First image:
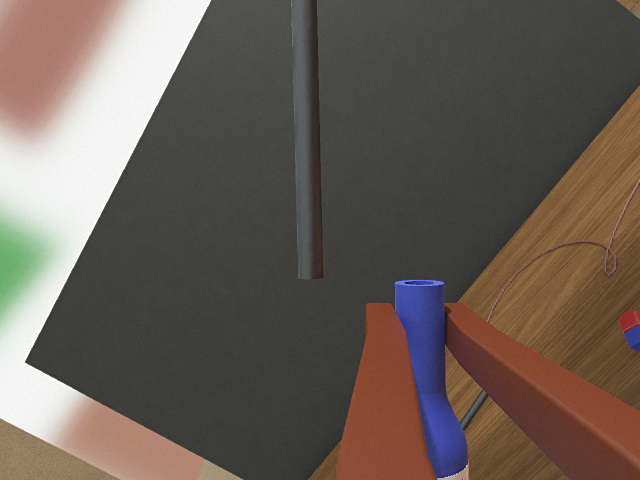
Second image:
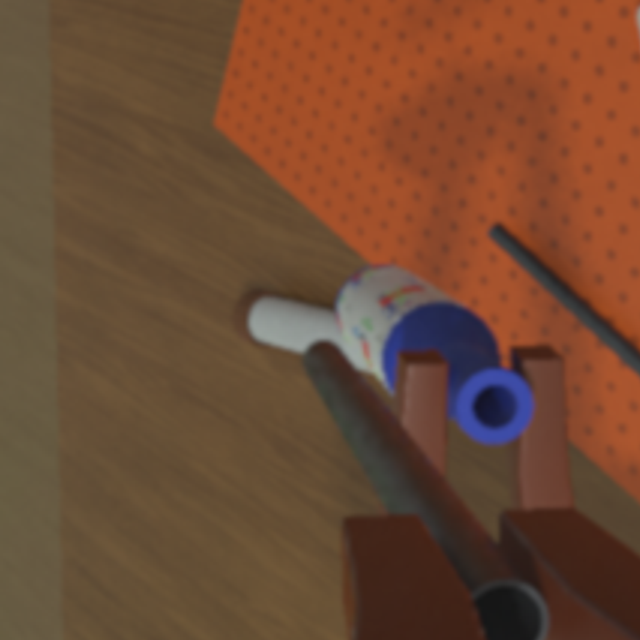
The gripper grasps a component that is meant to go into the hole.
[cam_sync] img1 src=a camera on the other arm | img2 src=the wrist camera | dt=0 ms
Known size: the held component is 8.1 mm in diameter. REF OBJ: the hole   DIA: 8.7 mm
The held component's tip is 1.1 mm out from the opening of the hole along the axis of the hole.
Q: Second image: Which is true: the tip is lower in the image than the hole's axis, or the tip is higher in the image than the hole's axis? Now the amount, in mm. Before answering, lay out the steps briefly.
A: Tip at (323, 360), hole at (494, 406)
Gap along the axis ≈ 1.1 mm
Pushed straight in, it lands at (322, 359)
Its miss has a component of 46.9 px up in the image
Scale that way ≈ 5.18 px/mm
Offset = 46.9 / 5.18 = 9.1 mm
Final answer: Higher, 9.1 mm

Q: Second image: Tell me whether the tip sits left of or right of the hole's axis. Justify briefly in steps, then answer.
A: Tip at (323, 360), hole at (494, 406)
Gap along the axis ≈ 1.1 mm
Pushed straight in, it lands at (322, 359)
Its miss has a component of 173.5 px left
Scale that way ≈ 5.28 px/mm
Offset = 173.5 / 5.28 = 32.9 mm
Final answer: Left
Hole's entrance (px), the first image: (419, 282)
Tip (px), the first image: (310, 277)
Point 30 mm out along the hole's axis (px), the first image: (417, 181)
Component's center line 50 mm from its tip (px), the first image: (306, 120)
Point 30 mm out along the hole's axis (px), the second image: (538, 444)
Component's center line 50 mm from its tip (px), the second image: (363, 418)
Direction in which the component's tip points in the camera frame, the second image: [0.01, -0.13, 0.99]
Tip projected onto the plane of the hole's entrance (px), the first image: (310, 281)
